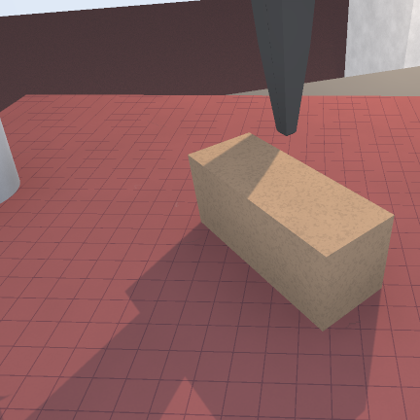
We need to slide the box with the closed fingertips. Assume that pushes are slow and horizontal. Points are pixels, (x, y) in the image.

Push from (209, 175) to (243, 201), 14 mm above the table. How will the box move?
It slides along with almost no turn.
